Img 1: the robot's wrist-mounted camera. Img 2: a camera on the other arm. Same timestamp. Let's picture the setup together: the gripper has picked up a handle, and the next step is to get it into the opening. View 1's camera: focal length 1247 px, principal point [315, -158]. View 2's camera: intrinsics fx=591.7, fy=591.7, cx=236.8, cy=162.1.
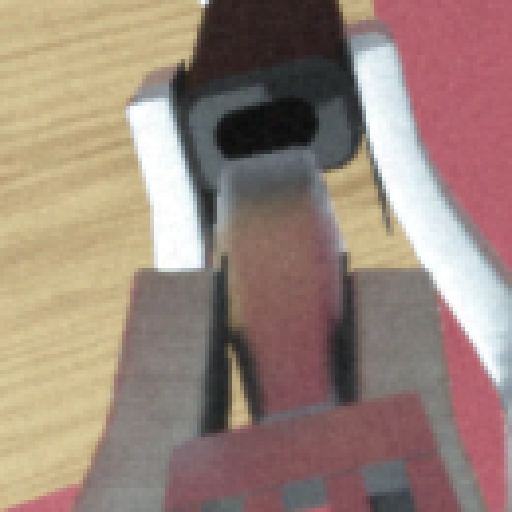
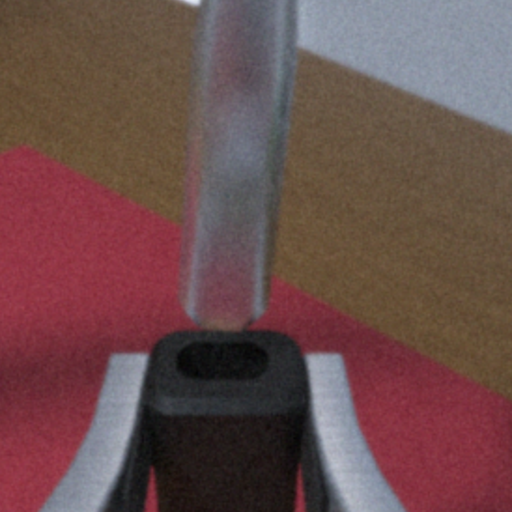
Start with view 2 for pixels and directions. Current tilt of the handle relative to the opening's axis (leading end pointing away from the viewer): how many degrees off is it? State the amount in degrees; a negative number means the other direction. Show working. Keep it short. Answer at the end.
If it were straight, the handle would be seen about 46° from end-on
It's seen about 56° from end-on
Its rear end leans 56 - 46 = 10° away from the viewer, so its leading end points toward the viewer
Answer: -10

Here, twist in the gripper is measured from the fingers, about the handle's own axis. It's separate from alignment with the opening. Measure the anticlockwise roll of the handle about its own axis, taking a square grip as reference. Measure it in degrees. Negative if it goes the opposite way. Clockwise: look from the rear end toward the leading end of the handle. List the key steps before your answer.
Across its leading end, its midline runs from [194, 320] to [248, 325]
Square in the fingers, that would run from [195, 317] to [247, 328]
So it's rolled about 11° anticlockwise
Answer: 11

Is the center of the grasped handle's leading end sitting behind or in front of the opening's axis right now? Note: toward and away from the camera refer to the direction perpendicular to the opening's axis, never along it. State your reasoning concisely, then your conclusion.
View 2: leading end at [221, 322], opening at [222, 360]
View 1: leading end at [269, 171], opening at [266, 129]
Let g be the gap along the axis, d the offset away from view 2's camera, and s the offset to the right in view 2
s ≈ 0.0 mm
In view 2 it looks 5.6 mm out along the axis: 0.68 g + 0.73 d = 5.6
In view 1 it looks 5.7 mm out along the axis: 0.36 g - 0.88 d - 0.29 s = 5.7
Solving: g = 10.6 mm, d = -2.2 mm
Answer: In front

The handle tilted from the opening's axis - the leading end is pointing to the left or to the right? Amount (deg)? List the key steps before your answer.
Leading end at [221, 322]
30 mm back along its center line: [236, 141]
If it were straight, that would be at [218, 155]
The difference has a component of 19.0 px to the right
At about 7.23 px/mm, that's 19.0 / 7.23 = 2.6 mm
Its rear end leans asin(2.6 / 30) = 5° that way, so its leading end points to the left
Answer: 5° left

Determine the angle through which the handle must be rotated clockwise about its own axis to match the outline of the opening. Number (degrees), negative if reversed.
-3

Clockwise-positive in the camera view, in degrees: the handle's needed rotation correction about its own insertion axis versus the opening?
-3°

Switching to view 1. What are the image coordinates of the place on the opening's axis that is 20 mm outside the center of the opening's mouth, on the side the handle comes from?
[264, 185]

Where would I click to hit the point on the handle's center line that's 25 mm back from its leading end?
[274, 217]

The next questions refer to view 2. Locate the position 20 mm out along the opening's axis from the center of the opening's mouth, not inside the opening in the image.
[220, 266]

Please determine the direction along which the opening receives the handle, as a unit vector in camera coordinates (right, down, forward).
[0.00, 0.88, 0.48]

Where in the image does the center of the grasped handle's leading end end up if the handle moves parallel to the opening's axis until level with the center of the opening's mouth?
[222, 369]

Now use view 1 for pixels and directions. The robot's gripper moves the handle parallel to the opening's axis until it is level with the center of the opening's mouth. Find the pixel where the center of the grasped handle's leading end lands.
[270, 142]

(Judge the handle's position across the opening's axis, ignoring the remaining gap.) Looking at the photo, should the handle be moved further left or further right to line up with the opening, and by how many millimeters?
Further left, 0.6 mm

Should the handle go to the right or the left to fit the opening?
It should go to the left.
